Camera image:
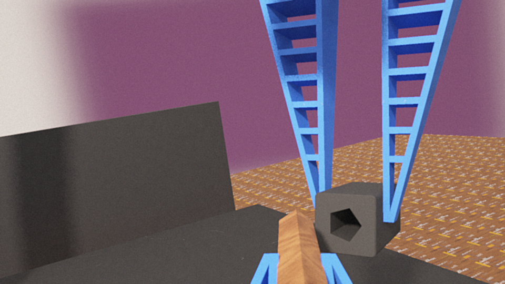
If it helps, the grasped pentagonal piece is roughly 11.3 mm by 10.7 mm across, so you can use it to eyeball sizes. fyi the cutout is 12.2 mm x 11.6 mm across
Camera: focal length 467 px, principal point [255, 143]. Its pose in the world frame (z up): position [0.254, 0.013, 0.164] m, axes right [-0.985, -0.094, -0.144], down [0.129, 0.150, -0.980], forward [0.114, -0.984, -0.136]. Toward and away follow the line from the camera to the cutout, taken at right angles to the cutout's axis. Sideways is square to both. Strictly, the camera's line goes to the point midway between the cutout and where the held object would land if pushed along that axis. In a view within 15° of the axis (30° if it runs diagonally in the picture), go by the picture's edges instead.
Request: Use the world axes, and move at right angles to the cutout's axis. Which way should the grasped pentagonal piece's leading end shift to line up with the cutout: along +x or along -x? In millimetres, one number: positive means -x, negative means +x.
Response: 11
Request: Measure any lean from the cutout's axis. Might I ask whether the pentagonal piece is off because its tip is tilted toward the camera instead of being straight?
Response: No
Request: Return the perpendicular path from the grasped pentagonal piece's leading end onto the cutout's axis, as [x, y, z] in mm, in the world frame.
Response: [-10.7, 4.5, -2.2]
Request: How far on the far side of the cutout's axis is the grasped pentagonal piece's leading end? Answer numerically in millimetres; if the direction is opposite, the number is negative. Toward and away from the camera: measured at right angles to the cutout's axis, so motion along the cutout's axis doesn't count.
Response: 10
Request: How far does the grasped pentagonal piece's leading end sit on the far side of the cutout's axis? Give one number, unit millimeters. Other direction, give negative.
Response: 10
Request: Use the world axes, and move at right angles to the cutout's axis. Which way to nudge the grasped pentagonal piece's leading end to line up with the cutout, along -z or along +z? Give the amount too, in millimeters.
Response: -z, 2 mm
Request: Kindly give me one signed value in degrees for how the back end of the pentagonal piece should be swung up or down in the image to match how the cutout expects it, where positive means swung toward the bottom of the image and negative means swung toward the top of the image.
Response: -15°
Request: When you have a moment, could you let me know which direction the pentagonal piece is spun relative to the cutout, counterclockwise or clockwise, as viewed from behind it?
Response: Counterclockwise
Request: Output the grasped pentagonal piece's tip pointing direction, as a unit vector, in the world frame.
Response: [0.04, -1.00, -0.06]
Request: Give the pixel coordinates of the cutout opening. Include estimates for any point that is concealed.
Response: [344, 224]
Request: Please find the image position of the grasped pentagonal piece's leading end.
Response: [295, 226]
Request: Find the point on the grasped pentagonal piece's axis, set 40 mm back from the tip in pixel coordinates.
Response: [299, 266]
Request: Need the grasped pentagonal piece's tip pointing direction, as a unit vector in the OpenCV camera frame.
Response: [0.06, -0.08, 0.99]
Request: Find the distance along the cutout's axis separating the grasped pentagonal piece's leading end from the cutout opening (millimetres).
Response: 17 mm
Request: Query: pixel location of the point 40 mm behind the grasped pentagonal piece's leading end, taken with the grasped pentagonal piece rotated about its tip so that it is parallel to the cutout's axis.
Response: [238, 251]
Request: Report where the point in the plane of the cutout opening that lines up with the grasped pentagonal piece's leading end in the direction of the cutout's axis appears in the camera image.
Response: [313, 218]
